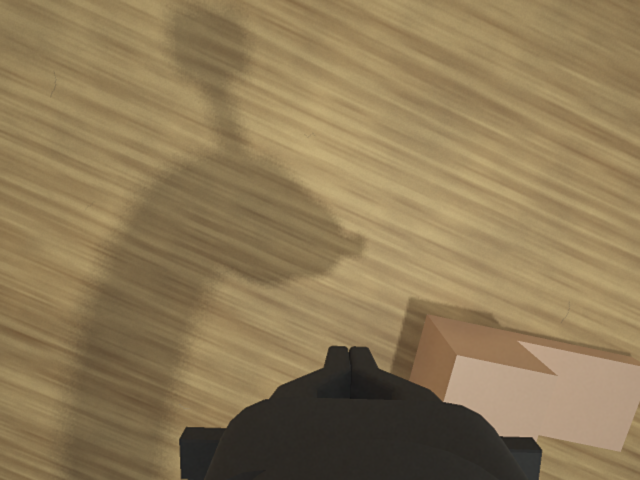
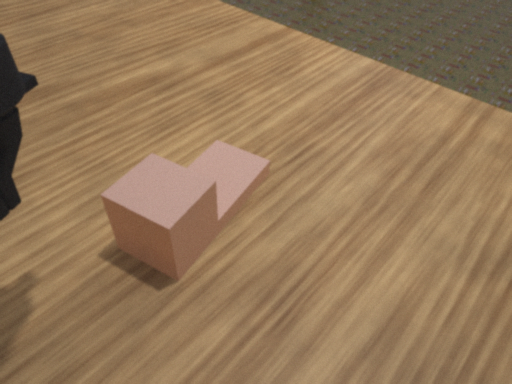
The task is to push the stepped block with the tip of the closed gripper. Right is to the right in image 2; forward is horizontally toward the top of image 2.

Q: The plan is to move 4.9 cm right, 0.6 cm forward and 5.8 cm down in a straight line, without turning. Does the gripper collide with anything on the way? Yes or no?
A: No
